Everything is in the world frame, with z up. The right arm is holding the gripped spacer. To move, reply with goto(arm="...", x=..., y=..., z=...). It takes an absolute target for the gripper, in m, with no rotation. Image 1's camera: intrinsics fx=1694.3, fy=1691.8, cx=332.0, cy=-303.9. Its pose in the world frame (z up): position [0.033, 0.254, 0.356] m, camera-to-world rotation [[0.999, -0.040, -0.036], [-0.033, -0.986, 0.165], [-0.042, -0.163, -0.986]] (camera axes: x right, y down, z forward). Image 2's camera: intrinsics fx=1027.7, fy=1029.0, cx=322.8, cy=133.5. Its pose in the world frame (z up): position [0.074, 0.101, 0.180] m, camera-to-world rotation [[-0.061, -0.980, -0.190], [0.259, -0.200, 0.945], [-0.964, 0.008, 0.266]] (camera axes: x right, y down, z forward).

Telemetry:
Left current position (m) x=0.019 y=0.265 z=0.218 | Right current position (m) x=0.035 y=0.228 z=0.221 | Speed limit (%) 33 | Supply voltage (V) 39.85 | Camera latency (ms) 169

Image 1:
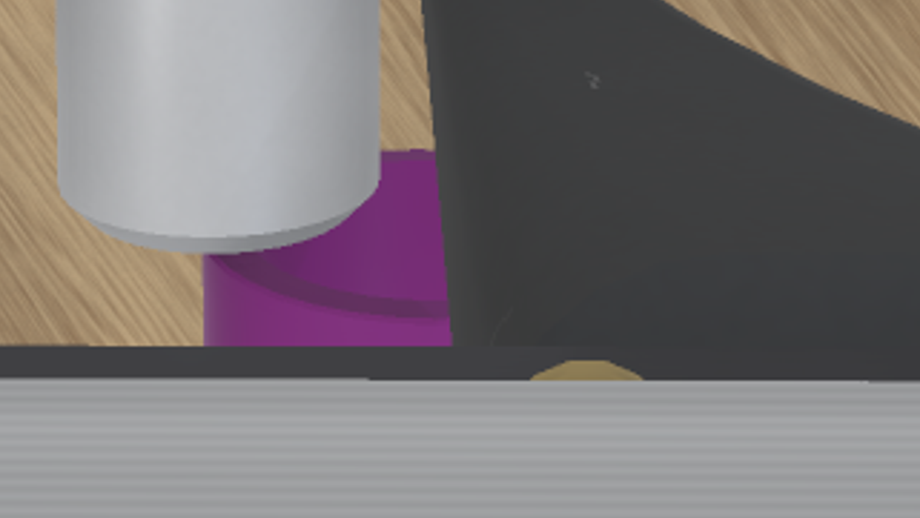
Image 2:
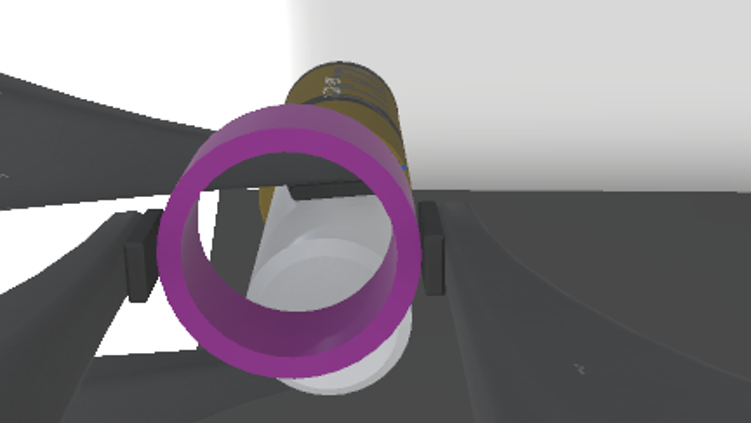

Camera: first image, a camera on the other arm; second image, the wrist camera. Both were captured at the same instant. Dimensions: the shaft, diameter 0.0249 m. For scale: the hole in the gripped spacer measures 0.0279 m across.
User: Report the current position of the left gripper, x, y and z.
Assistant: x=0.019 y=0.265 z=0.218

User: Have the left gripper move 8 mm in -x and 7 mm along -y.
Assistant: goto(arm="left", x=0.011, y=0.258, z=0.218)

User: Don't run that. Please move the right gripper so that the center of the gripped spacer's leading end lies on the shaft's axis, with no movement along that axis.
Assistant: goto(arm="right", x=0.019, y=0.229, z=0.218)
